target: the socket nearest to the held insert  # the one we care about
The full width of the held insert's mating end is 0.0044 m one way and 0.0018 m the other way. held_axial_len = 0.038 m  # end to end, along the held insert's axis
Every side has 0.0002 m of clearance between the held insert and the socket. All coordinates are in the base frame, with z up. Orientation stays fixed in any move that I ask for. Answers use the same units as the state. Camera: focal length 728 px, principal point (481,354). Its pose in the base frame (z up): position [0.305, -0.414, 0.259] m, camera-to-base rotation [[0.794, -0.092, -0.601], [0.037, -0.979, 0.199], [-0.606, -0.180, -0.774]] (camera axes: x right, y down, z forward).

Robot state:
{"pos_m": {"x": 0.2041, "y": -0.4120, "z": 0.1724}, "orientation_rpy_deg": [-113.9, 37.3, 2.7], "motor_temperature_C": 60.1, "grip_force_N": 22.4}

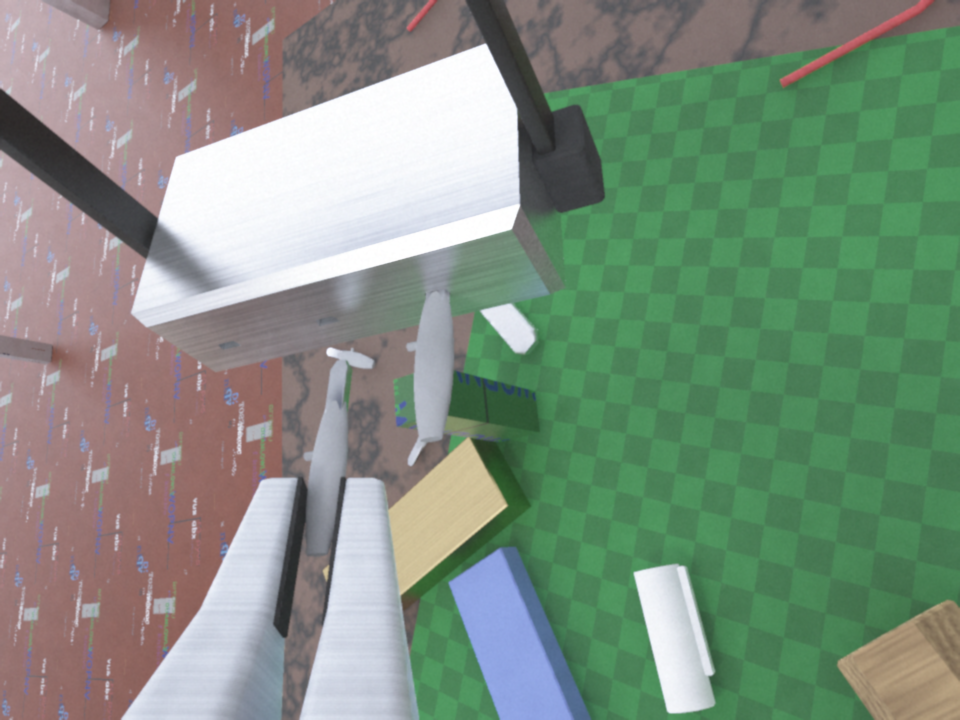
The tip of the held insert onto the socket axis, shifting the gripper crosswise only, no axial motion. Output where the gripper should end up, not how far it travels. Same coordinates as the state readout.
{"x": 0.2048, "y": -0.4105, "z": 0.1778}
